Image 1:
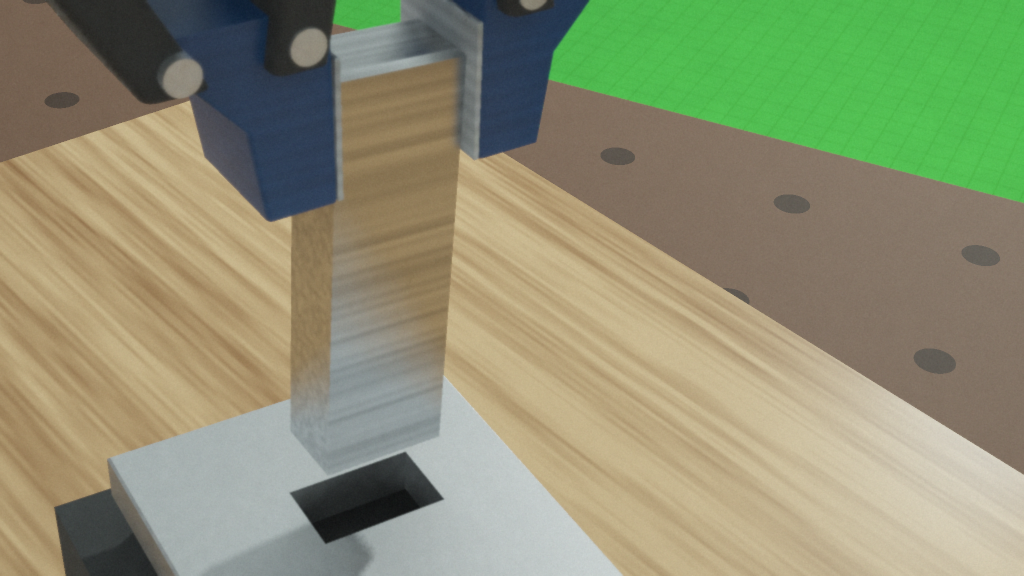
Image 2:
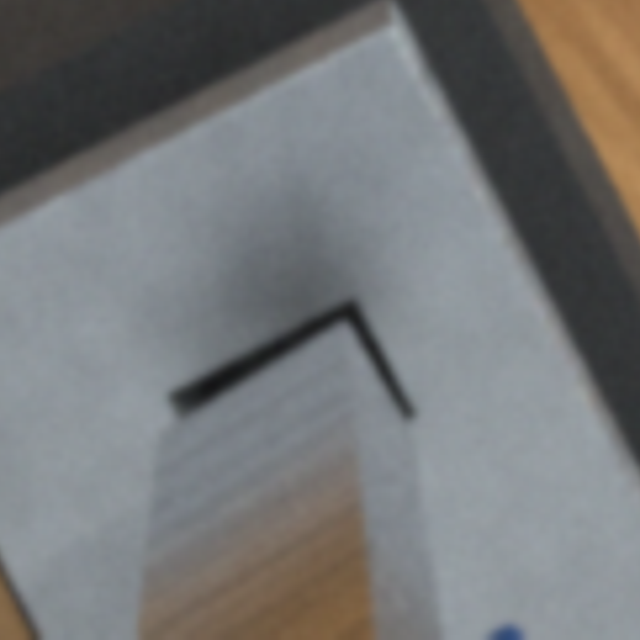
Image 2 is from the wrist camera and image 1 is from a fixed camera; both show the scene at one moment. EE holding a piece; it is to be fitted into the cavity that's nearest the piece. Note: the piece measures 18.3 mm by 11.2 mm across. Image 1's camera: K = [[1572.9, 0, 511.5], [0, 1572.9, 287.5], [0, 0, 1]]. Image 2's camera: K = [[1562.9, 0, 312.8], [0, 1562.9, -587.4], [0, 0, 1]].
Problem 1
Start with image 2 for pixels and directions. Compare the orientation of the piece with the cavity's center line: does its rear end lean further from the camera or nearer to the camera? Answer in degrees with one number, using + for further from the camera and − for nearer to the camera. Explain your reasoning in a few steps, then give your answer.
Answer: If it were straight, the piece would be seen about 33° from end-on
It's seen about 32° from end-on
Its rear end leans 33 - 32 = 1° nearer to the camera, so its tip points further from the camera
=> -1

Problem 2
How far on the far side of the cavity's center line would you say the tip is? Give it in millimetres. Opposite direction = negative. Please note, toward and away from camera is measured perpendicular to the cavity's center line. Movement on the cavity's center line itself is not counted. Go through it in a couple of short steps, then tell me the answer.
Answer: Image 2: tip at (285, 427), cavity at (291, 405)
Image 1: tip at (364, 438), cavity at (367, 496)
Let g be the gap along the axis, d the offset away from image 2's camera, and s the offset to the right in image 2
s ≈ -0.4 mm
In image 2 it looks 1.6 mm out along the axis: 0.54 g + 0.84 d = 1.6
In image 1 it looks 8.3 mm out along the axis: 0.74 g - 0.67 d - 0.04 s = 8.3
Solving: g = 8.2 mm, d = -3.3 mm
=> -3.3

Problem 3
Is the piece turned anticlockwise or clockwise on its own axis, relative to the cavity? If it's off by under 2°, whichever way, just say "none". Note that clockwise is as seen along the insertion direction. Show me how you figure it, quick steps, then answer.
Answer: Across its tip, its midline runs from (201, 479) to (369, 376)
Matched to the cavity, that would run from (198, 475) to (372, 380)
So it's rolled about 3° anticlockwise
=> Anticlockwise

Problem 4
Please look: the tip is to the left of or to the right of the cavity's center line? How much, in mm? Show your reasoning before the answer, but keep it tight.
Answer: Tip at (285, 427), cavity at (291, 405)
Gap along the axis ≈ 8.2 mm
Pushed straight in, it lands at (288, 368)
Its miss has a component of 4.4 px to the left
Scale that way ≈ 11.1 px/mm
Offset = 4.4 / 11.1 = 0.4 mm
=> Left, 0.4 mm

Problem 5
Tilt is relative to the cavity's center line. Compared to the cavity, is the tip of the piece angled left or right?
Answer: Left.

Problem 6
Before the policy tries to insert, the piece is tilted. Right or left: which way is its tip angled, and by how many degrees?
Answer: Left, 2 degrees
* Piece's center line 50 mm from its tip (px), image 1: (376, 132)
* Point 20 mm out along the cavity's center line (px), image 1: (365, 389)
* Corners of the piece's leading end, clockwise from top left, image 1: (298, 437), (397, 403), (430, 439), (330, 475)
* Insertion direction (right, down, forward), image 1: [-0.04, 0.82, 0.57]
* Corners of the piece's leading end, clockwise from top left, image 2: (172, 431), (341, 327), (398, 424), (229, 528)
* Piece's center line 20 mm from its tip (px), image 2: (289, 602)
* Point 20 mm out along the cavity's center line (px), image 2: (284, 570)
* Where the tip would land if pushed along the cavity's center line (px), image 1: (365, 480)
